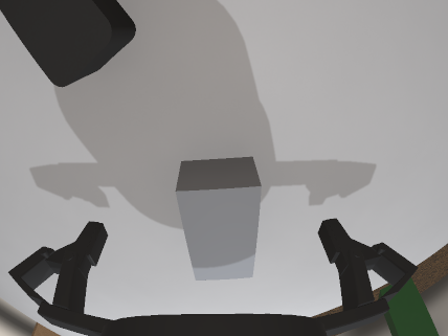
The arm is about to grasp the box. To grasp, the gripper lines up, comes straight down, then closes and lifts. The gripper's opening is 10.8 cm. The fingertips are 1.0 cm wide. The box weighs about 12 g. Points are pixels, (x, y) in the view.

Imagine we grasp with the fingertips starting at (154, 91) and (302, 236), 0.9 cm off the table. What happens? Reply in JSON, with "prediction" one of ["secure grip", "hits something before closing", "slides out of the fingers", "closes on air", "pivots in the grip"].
{"prediction": "slides out of the fingers"}
